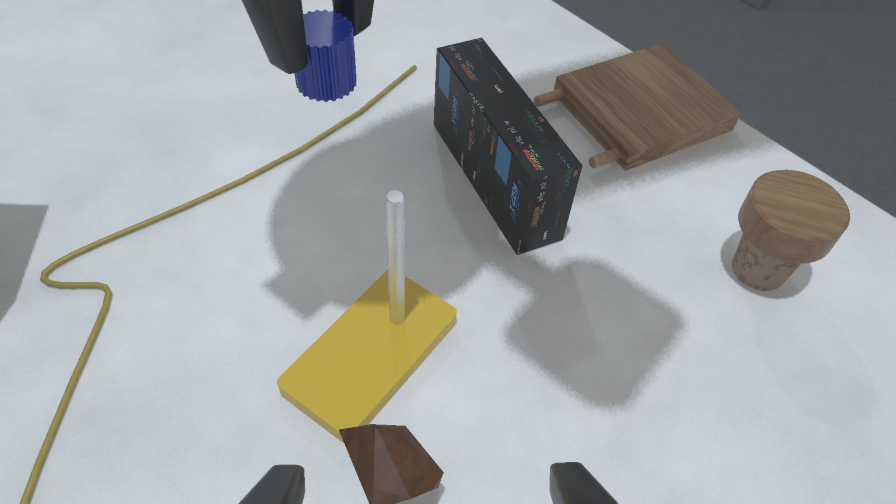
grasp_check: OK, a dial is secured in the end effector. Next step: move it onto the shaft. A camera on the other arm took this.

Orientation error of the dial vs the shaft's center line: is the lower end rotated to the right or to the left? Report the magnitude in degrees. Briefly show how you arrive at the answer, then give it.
Lower end at (326, 82)
10 mm back along its center line: (323, 53)
If it were straight, that would be at (323, 53)
The difference has a component of 0.0 px to the right
At about 3.68 px/mm, that's 0.0 / 3.68 = 0.0 mm
Its upper end leans asin(0.0 / 10) = 0° that way
=> 0 degrees

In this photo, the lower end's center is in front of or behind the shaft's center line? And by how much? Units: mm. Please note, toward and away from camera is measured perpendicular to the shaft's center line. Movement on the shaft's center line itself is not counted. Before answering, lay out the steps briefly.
Lower end at (326, 82), shaft at (395, 196)
Gap along the axis ≈ 19.4 mm
Pushed straight on, it lands at (332, 133)
Its miss has a component of 65.7 px away from the viewer
Scale that way ≈ 2.38 px/mm
Offset = 65.7 / 2.38 = 27.6 mm
=> behind, 27.6 mm
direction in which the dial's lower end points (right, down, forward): [-0.04, 0.63, 0.78]
